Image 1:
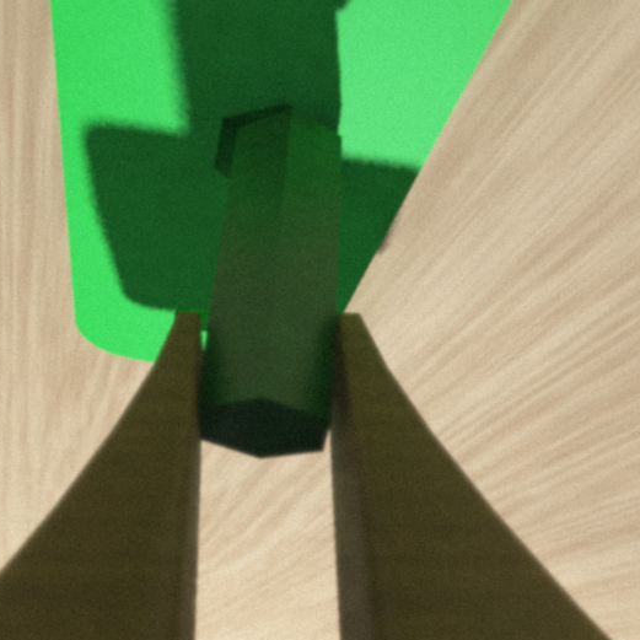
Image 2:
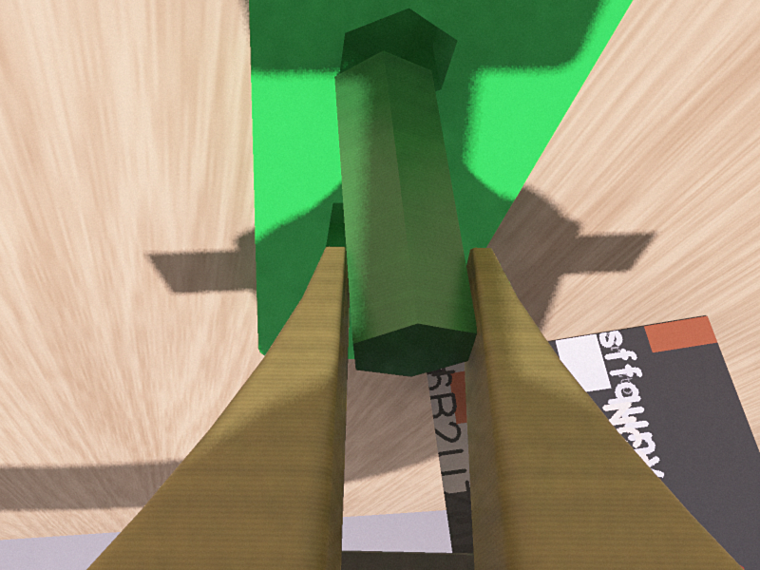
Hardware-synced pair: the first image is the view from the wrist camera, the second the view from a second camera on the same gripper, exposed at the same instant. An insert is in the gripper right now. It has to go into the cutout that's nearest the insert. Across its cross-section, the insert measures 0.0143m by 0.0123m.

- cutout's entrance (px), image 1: (272, 155)
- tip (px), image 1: (287, 156)
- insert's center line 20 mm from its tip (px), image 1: (275, 288)
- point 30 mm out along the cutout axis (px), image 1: (246, 354)
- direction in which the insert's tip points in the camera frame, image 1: [0.11, -0.86, 0.50]
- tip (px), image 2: (383, 94)
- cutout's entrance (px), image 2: (396, 63)
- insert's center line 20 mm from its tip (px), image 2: (398, 219)
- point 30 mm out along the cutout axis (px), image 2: (427, 262)
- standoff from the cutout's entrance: 3 mm
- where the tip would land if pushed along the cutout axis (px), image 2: (381, 79)
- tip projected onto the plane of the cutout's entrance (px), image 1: (289, 140)
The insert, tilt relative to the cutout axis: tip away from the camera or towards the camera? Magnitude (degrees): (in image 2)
away, 1.1°
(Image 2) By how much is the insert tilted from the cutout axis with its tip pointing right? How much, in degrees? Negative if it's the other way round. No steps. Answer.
0.7
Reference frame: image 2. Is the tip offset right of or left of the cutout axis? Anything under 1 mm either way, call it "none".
left
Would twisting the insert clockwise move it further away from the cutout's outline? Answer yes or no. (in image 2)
No
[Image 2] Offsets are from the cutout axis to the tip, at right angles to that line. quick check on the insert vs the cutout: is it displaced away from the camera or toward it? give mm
away from the camera, 2 mm
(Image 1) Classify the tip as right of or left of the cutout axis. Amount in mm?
right, 2 mm
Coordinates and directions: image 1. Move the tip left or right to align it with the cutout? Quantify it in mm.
left, 2 mm
